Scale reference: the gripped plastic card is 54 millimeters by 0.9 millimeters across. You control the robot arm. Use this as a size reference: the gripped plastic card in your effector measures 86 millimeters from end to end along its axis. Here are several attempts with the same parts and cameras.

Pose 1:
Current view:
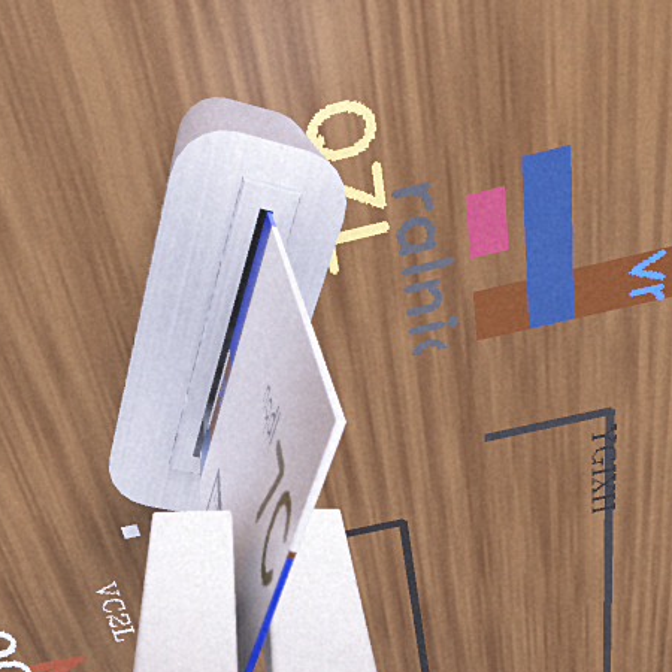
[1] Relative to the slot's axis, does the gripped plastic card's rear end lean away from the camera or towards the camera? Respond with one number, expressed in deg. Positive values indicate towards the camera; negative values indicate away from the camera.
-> 0
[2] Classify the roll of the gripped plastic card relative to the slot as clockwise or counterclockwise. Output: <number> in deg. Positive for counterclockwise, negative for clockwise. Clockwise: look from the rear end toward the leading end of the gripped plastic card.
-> 0
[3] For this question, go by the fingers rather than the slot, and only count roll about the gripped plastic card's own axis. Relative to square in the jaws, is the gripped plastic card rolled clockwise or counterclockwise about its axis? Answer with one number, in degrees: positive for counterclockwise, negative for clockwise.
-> -15
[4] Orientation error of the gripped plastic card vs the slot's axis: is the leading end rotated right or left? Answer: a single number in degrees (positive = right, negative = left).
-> 0
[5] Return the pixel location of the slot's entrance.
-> (229, 343)
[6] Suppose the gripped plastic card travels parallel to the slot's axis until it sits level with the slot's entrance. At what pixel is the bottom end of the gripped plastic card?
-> (233, 341)

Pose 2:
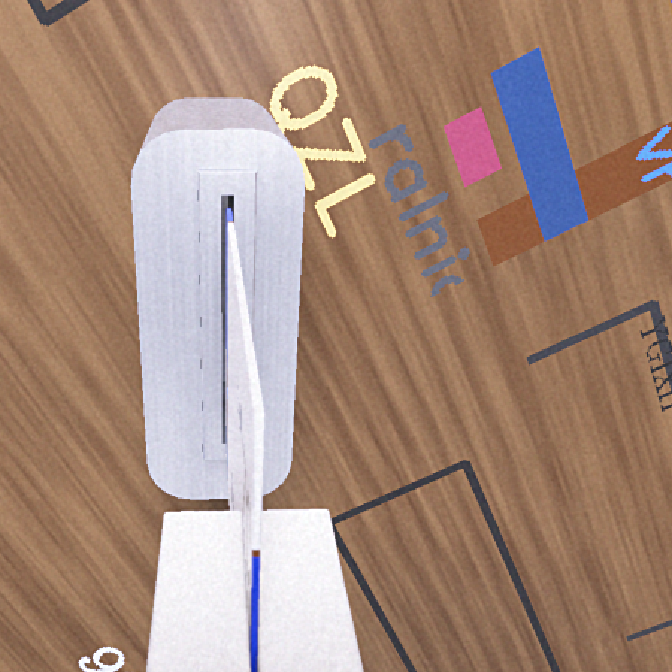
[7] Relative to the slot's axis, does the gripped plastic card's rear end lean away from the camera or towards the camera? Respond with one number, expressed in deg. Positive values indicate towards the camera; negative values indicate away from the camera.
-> 0
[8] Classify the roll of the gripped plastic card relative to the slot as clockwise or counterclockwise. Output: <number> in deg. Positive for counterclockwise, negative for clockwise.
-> 0
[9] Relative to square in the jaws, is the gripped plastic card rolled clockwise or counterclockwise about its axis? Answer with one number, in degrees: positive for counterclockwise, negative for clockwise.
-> 0
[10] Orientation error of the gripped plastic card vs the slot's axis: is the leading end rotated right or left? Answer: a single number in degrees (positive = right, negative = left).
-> 0
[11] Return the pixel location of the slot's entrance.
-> (227, 329)
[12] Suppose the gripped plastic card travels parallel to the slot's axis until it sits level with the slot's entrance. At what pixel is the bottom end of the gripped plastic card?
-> (227, 329)

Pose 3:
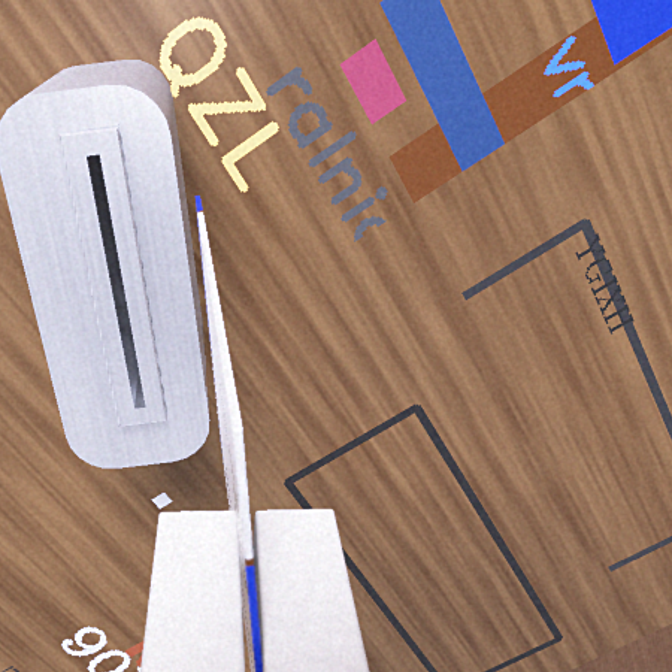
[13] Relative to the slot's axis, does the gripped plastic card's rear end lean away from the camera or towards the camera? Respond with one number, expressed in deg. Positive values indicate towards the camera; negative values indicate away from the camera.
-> -1
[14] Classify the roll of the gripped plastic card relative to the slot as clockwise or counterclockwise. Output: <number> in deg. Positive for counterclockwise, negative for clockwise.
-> -1
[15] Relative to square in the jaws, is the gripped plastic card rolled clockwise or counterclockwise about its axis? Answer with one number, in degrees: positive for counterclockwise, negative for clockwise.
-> 5
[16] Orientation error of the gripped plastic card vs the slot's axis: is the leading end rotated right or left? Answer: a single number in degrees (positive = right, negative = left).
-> -1
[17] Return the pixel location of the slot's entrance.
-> (118, 292)
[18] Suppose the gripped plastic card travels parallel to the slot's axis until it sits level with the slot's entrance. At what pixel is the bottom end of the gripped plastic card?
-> (209, 310)

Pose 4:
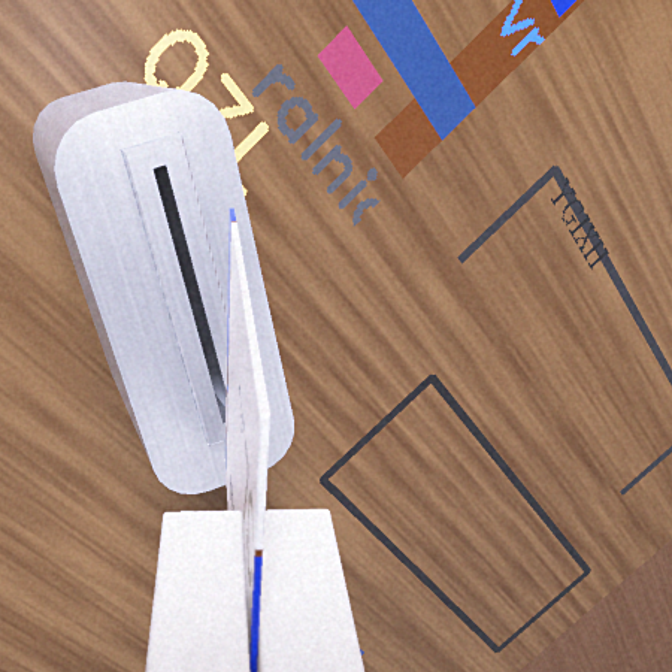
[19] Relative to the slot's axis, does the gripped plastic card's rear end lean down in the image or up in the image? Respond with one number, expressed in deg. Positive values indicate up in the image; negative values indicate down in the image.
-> -3
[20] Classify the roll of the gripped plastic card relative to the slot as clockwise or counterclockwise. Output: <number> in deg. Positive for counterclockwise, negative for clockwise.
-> -15
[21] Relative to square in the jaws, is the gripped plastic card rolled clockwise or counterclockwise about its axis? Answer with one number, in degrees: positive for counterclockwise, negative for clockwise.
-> -1
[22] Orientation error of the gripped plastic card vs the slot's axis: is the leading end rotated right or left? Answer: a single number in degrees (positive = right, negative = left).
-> 14
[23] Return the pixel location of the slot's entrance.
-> (196, 305)
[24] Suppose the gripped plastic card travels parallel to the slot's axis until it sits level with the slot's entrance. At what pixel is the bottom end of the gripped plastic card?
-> (223, 335)
